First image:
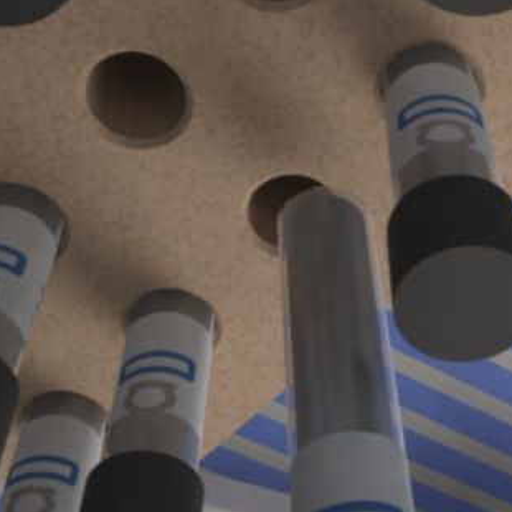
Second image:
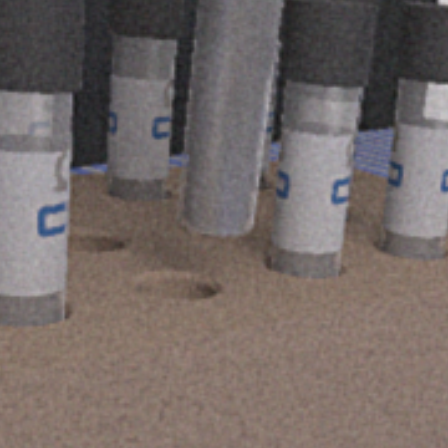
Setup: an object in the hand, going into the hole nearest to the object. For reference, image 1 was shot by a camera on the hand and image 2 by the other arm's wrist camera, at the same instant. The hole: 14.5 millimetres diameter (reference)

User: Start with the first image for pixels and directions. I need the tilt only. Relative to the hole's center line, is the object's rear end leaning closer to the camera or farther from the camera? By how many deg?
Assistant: 7° farther
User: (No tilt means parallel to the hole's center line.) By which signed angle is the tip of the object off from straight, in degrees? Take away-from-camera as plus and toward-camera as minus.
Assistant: -7°
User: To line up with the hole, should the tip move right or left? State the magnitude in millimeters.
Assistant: 4.8 mm left
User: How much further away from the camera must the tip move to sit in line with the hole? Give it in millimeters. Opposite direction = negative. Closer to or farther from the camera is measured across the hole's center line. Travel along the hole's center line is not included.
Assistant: 6.6
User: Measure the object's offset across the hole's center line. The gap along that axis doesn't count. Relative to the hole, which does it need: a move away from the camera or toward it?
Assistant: away
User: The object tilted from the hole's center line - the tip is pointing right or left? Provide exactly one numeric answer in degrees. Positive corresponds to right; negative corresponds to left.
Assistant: -3
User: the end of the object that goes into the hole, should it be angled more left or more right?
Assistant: right
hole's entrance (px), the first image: (292, 216)
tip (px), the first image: (324, 218)
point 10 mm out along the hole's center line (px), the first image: (291, 253)
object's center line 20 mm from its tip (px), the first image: (333, 315)
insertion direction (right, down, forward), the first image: [-0.08, -0.59, 0.81]
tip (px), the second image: (214, 225)
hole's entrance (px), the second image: (176, 284)
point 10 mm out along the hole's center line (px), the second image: (180, 231)
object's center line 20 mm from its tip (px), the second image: (226, 120)
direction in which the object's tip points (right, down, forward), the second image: [-0.15, 0.89, 0.42]
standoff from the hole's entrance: 10.1 mm
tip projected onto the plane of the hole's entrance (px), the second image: (210, 277)
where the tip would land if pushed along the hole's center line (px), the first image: (324, 182)
